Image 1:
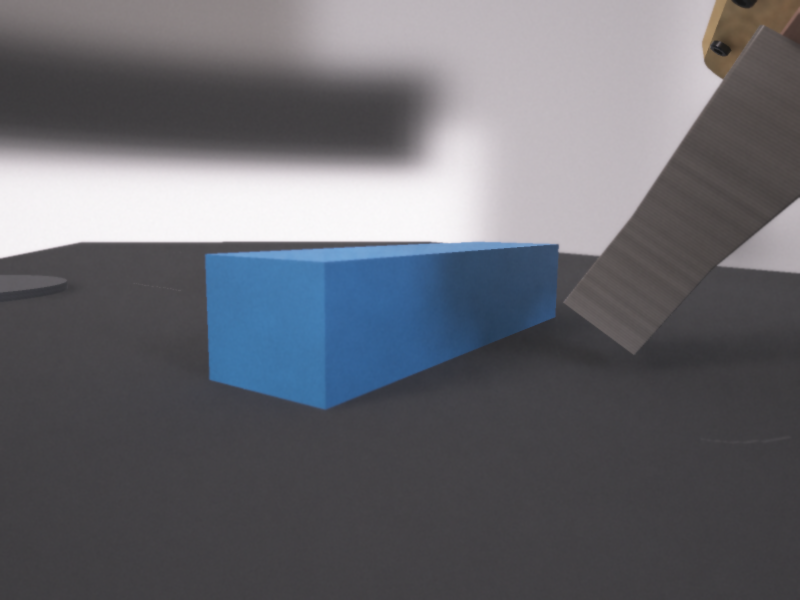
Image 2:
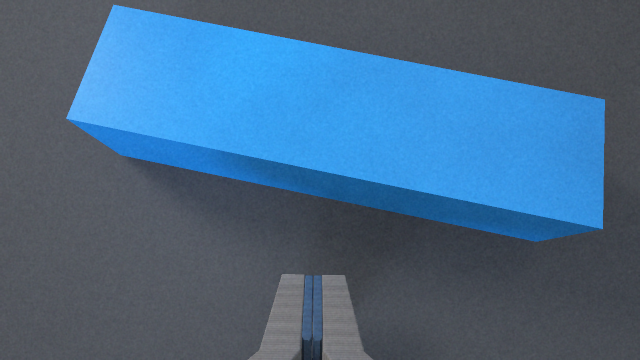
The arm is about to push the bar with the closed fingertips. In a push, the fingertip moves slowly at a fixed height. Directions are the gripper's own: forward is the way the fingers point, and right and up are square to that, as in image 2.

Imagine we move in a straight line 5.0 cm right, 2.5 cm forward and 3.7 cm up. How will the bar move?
It slides, and turns counterclockwise by about 20° (seen from above).
